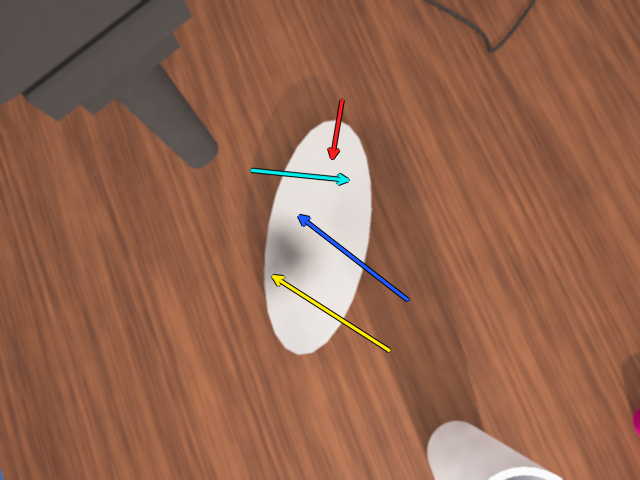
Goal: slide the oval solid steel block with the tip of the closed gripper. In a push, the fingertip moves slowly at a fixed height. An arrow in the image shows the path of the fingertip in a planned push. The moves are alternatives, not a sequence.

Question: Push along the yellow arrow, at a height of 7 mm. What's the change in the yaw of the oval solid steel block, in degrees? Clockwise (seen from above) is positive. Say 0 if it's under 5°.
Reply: 36

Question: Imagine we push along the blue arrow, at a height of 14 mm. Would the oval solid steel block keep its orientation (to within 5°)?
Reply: Yes.

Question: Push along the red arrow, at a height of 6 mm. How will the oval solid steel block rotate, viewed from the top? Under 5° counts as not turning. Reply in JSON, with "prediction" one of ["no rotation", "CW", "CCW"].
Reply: {"prediction": "no rotation"}
